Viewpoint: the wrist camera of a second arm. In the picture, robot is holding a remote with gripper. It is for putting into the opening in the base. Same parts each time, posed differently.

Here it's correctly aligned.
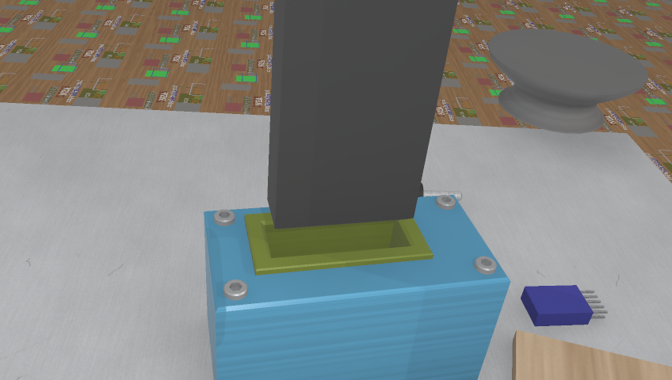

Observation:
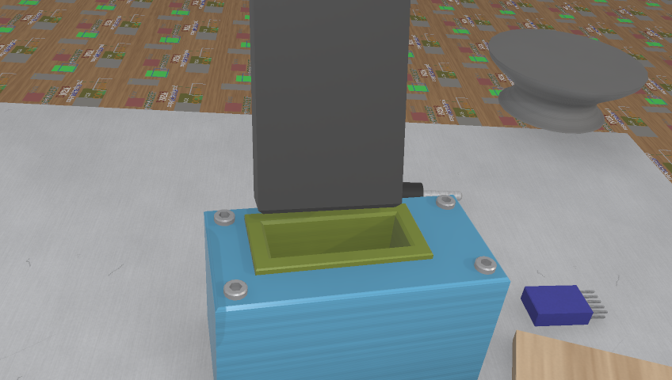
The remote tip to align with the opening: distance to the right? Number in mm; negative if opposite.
4

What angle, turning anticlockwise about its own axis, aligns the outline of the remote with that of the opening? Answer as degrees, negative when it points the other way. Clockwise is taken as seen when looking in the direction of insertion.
3

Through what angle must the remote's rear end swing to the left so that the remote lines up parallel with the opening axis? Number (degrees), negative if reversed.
-5

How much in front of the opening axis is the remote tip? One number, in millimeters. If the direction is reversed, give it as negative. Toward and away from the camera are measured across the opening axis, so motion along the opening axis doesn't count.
1

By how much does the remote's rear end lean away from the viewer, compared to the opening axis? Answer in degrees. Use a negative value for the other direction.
19

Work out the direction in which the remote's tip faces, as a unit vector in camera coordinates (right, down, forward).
[-0.01, 0.96, 0.27]

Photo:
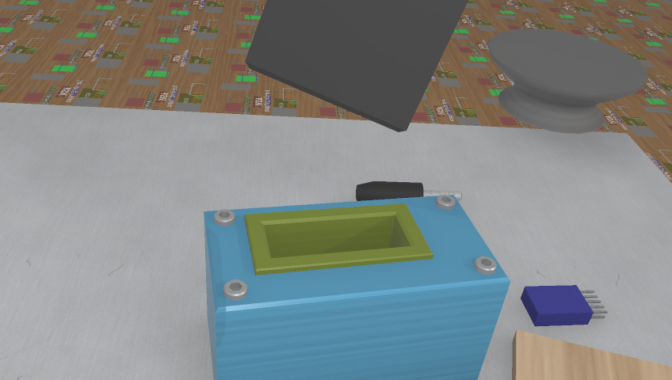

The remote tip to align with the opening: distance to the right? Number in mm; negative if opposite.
6

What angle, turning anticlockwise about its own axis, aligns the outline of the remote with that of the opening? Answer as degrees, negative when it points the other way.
21

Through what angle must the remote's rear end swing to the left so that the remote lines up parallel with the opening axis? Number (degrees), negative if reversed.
17

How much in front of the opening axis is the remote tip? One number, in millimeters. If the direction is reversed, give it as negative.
9

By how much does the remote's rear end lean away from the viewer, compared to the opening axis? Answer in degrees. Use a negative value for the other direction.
13

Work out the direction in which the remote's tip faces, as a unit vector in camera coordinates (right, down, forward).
[-0.38, 0.85, 0.35]

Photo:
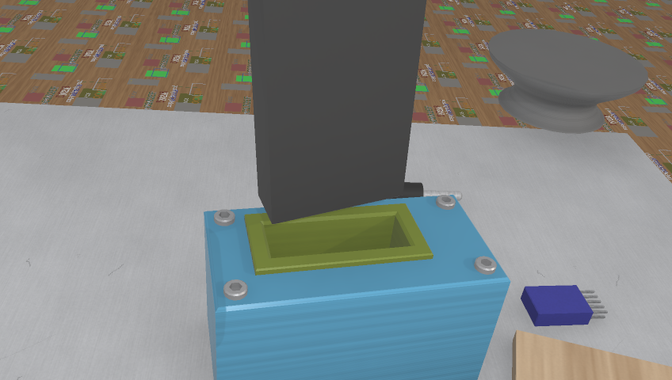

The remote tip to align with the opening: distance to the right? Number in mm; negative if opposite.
3

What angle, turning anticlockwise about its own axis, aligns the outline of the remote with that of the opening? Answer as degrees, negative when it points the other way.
-8

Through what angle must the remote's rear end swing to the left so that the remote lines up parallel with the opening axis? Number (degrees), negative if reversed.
-3

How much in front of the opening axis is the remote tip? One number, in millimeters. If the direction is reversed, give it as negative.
-5

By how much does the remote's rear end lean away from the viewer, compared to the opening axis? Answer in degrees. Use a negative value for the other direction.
-3

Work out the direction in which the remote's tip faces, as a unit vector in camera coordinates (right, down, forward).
[-0.03, 0.79, 0.61]

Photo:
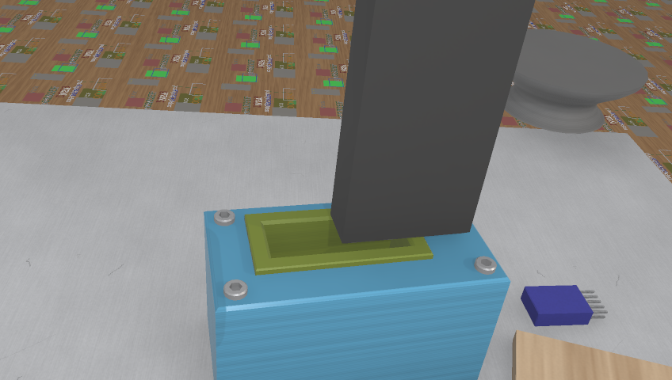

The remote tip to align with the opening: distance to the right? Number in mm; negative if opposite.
-17

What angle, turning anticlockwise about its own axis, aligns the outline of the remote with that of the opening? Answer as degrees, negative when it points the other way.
-1

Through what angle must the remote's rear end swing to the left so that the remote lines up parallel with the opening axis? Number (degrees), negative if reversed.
1

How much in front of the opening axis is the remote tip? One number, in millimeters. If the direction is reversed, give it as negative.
-7

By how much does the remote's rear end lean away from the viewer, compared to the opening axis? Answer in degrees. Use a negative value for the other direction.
0

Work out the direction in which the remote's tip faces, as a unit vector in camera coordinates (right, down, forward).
[-0.10, 0.82, 0.57]

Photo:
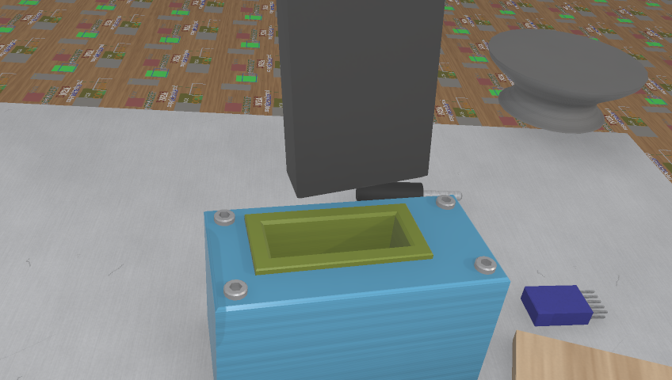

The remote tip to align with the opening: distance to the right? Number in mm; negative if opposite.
-4

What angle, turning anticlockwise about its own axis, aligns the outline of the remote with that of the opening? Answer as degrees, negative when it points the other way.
-3

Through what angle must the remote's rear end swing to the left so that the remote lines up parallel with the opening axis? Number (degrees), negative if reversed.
-5

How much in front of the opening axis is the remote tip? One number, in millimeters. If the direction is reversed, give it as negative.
-13

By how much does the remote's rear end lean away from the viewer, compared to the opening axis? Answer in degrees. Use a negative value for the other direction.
-2

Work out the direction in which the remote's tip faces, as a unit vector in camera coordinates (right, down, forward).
[0.00, 0.81, 0.59]
